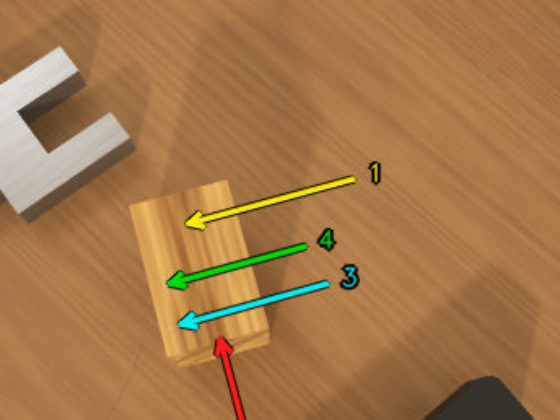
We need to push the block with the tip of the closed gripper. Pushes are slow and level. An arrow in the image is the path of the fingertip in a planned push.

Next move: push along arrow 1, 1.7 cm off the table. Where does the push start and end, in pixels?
From [352, 179] to [188, 223]

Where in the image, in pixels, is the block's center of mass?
[203, 278]

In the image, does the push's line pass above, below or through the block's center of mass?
Above it

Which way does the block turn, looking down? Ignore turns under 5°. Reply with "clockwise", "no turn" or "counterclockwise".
counterclockwise
